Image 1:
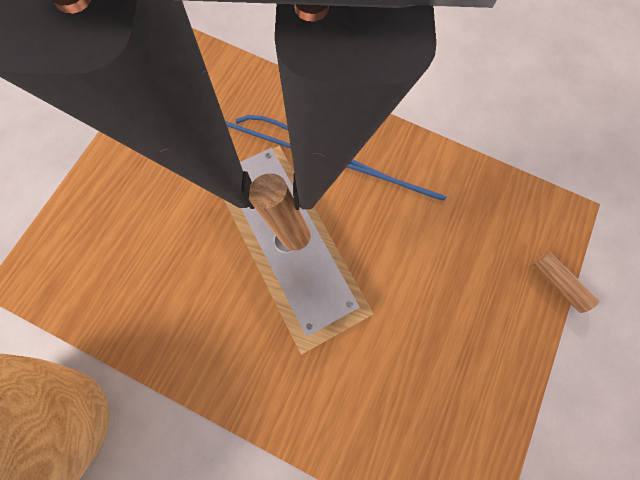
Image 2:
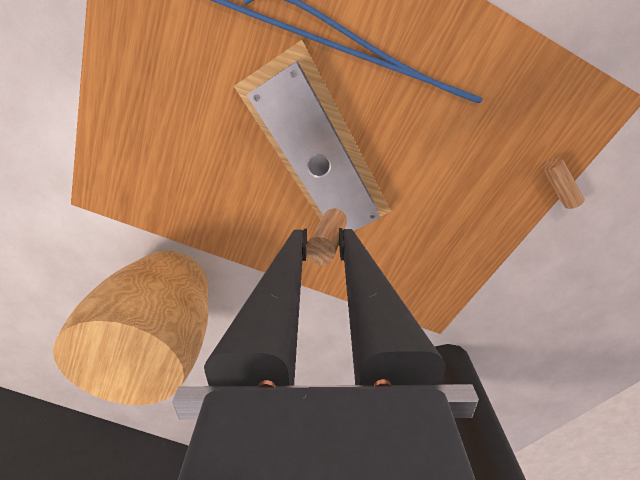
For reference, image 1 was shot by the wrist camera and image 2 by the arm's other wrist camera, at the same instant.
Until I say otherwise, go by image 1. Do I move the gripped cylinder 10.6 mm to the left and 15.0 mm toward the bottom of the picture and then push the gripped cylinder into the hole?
No. That move goes the wrong way. Swing the gripped cylinder's rear end 11° to the right and 8° toward the bottom of the picture, pivoting on its tip. Move the gripped cylinder 10.6 mm to the left and 15.0 mm toward the top of the picture. Then push it straight in.
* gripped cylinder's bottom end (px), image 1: (295, 236)
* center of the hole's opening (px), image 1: (286, 240)
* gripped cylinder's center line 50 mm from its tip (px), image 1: (267, 190)
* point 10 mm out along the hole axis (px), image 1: (285, 236)
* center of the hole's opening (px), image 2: (318, 166)
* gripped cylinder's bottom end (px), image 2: (334, 220)
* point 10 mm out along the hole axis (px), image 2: (318, 170)
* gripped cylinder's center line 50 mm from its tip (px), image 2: (320, 251)
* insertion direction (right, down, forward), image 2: [0.00, -0.51, 0.86]
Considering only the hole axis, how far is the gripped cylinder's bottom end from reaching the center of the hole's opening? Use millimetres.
Hard to tell at this size: probably 55 to 82 mm. A closer look would settle it.
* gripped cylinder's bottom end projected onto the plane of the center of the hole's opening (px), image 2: (331, 182)
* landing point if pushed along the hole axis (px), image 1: (300, 259)
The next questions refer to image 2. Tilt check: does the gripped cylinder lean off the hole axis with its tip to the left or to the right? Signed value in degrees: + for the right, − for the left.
11
